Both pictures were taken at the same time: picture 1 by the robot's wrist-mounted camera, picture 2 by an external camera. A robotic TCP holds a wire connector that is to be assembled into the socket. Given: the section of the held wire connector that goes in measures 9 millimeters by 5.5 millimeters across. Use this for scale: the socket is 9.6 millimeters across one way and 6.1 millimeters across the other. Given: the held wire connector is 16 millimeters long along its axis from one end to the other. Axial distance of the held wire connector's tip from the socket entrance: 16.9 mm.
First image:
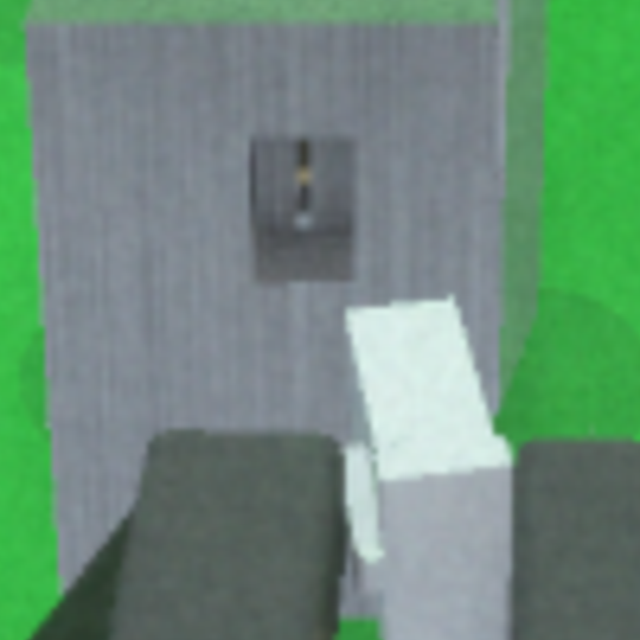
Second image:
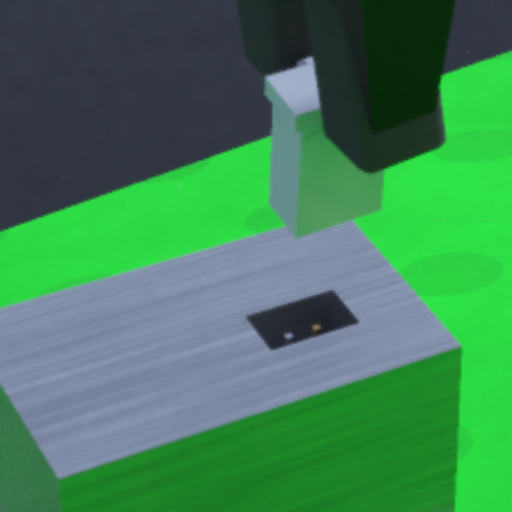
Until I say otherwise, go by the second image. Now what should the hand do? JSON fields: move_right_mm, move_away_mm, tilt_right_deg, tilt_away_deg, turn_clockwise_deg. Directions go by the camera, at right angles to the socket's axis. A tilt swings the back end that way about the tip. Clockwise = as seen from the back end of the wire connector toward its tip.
{"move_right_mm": -2.1, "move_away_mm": 5.0, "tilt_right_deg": -2, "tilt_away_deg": 7, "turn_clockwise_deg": 2}
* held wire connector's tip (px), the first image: [401, 375]
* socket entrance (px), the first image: [303, 211]
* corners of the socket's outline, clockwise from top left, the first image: [248, 137], [356, 137], [356, 282], [251, 283]
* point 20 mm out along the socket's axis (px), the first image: [294, 406]
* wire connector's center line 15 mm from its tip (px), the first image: [447, 558]
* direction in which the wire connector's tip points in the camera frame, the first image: [-0.21, -0.41, 0.89]
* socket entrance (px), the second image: [302, 319]
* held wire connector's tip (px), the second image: [325, 208]
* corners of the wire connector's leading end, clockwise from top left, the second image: [268, 205], [353, 177], [381, 212], [295, 241]
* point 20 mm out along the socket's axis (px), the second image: [302, 152]
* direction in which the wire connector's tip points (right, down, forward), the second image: [-0.14, 0.79, 0.59]
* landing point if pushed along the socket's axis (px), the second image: [324, 350]
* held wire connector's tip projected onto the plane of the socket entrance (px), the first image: [397, 214]
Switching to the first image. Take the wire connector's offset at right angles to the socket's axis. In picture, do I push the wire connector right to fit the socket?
No
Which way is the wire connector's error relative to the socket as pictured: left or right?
Right
